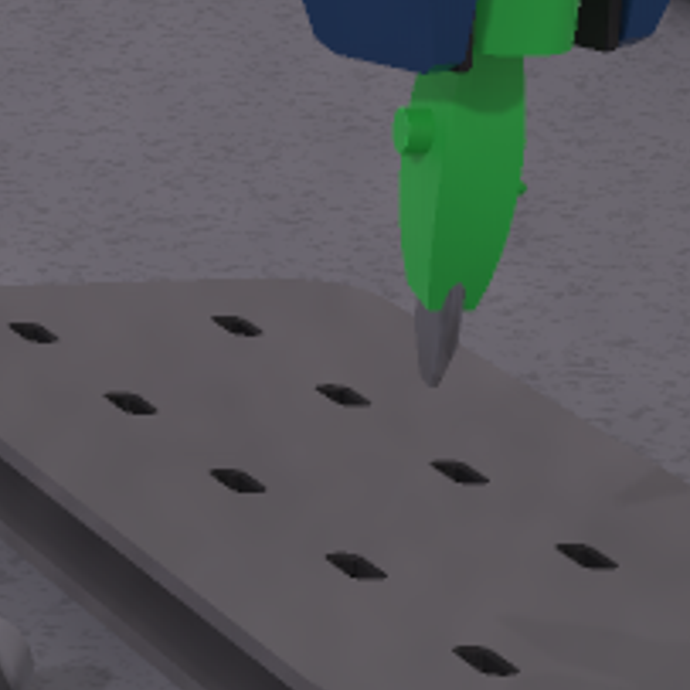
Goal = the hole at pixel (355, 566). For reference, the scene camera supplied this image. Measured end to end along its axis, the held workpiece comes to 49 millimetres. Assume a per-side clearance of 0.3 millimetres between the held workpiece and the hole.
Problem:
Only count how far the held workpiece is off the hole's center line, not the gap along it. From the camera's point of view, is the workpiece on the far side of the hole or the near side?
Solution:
The near side
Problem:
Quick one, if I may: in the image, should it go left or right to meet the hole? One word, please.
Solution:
left
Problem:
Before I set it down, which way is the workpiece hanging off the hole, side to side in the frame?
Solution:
Right
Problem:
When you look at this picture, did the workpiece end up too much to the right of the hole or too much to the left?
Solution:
right
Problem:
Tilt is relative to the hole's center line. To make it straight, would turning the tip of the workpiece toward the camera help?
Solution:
Yes
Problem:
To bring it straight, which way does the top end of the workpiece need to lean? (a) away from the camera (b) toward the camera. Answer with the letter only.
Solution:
a
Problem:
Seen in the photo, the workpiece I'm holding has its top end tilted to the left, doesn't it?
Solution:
No
